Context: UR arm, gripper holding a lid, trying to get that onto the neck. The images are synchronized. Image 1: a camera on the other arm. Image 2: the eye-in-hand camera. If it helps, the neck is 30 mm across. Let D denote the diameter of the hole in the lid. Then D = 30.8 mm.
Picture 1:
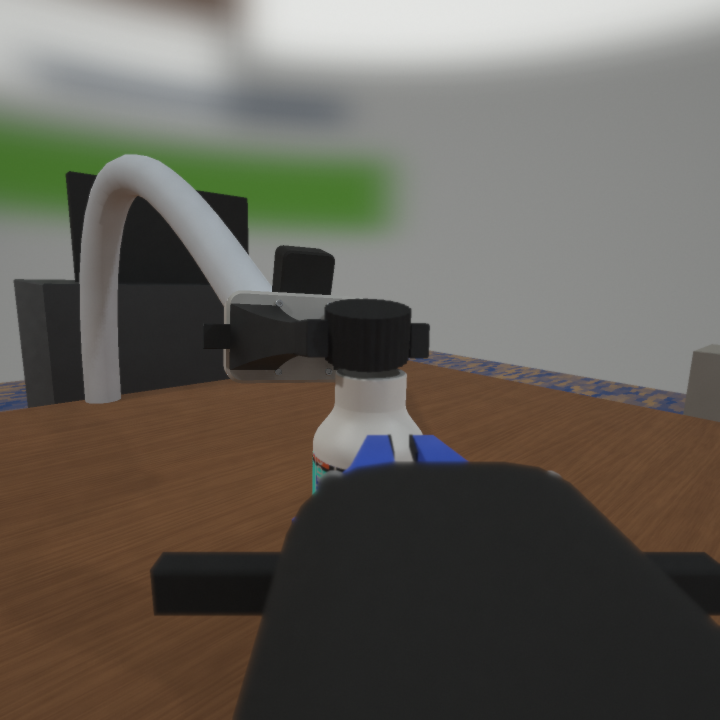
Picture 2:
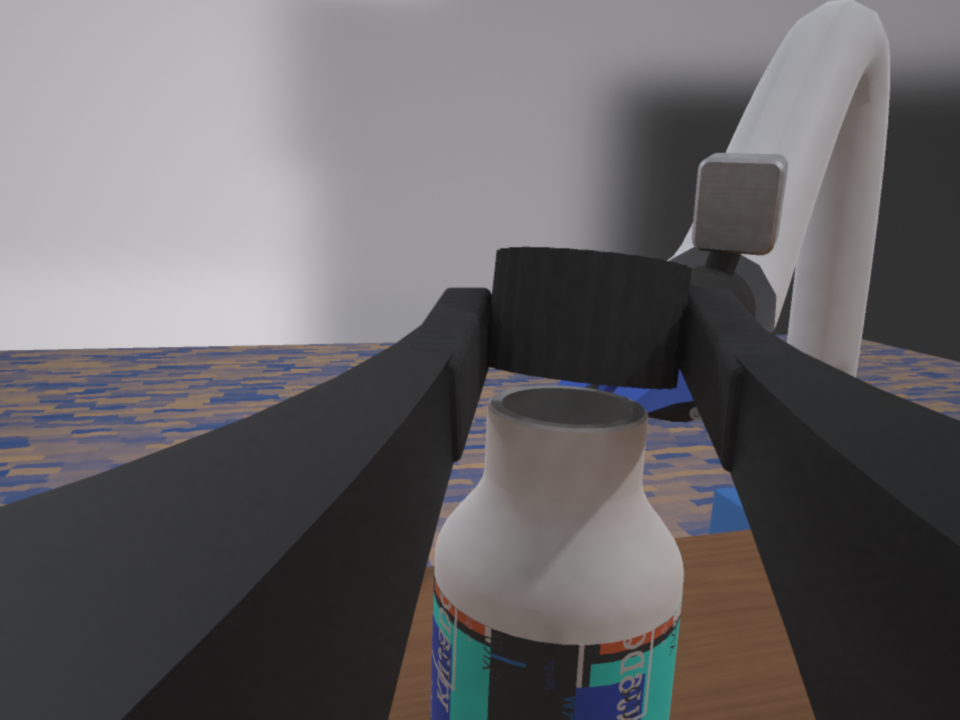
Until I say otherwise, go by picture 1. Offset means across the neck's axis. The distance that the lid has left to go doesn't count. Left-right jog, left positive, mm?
-2 mm
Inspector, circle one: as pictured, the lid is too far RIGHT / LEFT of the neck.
Left
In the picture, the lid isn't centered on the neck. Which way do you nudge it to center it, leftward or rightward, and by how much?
Rightward, 2 mm
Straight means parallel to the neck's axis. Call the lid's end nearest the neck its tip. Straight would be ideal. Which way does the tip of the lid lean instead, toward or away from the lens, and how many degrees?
Away from the lens, 10°
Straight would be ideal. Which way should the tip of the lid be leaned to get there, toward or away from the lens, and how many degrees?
Toward the lens, 10°
